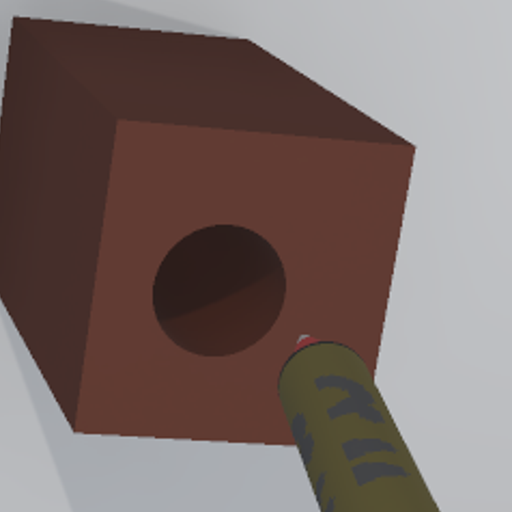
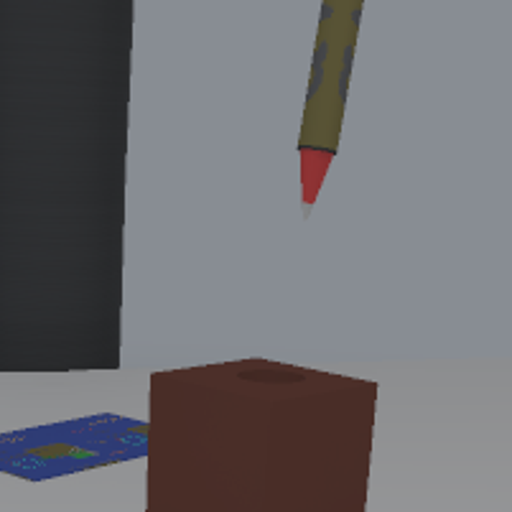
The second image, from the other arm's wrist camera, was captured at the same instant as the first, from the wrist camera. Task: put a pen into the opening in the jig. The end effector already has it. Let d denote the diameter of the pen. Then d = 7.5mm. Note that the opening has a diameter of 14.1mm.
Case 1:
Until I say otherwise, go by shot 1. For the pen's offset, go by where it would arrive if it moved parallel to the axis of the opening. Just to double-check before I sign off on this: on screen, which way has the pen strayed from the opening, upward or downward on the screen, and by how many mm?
Upward, 5 mm
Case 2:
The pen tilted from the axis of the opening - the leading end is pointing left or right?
Right
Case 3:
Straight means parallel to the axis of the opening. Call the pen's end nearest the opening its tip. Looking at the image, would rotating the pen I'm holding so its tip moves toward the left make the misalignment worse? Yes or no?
No
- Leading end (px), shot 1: x=303, y=338
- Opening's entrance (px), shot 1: x=219, y=291
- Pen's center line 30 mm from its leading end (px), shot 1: x=357, y=463
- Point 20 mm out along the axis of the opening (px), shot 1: x=275, y=353
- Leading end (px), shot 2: x=305, y=220
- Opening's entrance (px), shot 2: x=271, y=376
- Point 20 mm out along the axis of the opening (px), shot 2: x=277, y=274
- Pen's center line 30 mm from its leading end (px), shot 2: x=333, y=52
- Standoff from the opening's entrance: 0.030 m
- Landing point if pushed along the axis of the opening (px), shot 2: x=293, y=379
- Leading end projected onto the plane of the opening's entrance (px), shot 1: x=214, y=245
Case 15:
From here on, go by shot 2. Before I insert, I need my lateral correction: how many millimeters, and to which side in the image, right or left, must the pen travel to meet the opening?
4 mm, left
